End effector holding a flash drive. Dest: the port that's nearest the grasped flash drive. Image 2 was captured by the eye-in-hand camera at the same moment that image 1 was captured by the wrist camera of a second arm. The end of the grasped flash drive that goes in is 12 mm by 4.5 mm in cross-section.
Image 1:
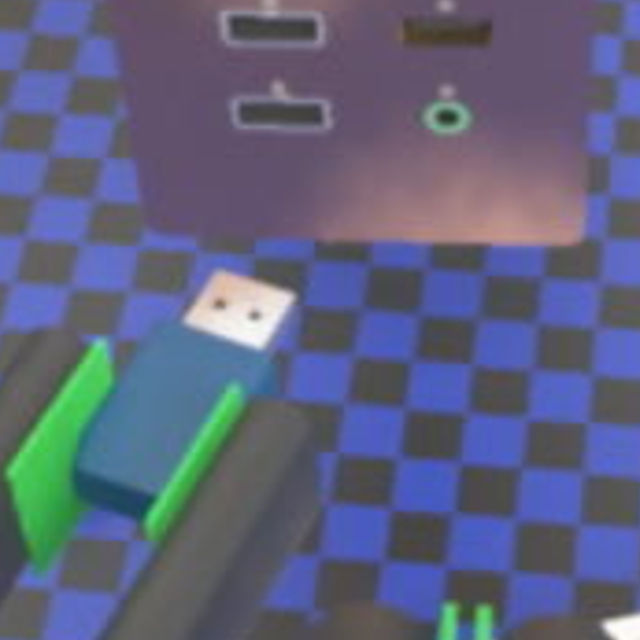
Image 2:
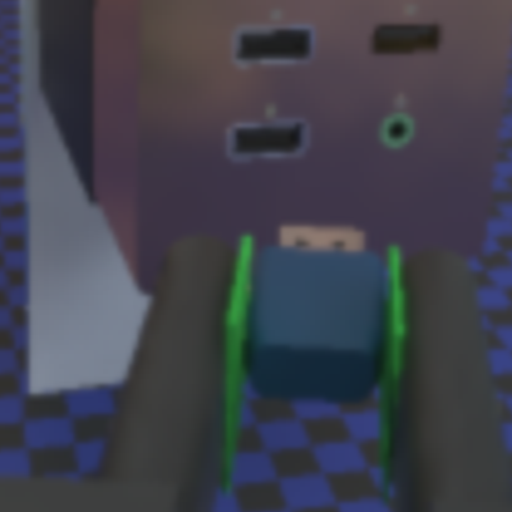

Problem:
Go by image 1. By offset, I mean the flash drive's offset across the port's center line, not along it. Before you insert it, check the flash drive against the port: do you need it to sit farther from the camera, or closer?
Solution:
Closer

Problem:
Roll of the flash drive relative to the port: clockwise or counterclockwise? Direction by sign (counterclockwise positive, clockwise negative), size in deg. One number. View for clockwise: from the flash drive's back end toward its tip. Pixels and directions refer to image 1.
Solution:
1

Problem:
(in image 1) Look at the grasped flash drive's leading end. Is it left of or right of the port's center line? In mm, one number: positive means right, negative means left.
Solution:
-0.5

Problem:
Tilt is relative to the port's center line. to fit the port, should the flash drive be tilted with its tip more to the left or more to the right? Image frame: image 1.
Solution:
left

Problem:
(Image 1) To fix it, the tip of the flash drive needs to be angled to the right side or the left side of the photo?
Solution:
It needs to be angled to the left side.
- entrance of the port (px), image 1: x=281, y=113
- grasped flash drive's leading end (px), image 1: x=257, y=292
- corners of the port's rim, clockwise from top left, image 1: x=235, y=100, x=323, y=102, x=325, y=126, x=238, y=125
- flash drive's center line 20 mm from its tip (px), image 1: x=190, y=395
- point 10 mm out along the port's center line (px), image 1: x=275, y=165
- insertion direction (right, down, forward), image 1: [0.02, -0.80, 0.60]
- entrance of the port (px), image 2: x=268, y=139
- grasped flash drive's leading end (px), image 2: x=320, y=241
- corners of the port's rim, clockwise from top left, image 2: x=233, y=128, x=304, y=123, x=302, y=150, x=232, y=156
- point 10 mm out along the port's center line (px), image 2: x=286, y=163
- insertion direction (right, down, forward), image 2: [-0.35, -0.37, 0.86]
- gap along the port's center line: 30.3 mm
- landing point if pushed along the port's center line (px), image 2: x=261, y=161
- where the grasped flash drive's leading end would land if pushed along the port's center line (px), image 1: x=275, y=132

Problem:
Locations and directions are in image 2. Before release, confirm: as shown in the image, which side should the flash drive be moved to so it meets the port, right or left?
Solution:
Right

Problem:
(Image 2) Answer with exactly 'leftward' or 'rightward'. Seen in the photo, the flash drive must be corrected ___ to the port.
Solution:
rightward

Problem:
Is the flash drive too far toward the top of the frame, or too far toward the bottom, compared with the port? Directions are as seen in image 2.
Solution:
Too far toward the bottom

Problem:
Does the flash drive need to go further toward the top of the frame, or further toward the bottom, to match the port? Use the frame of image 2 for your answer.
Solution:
Further toward the top
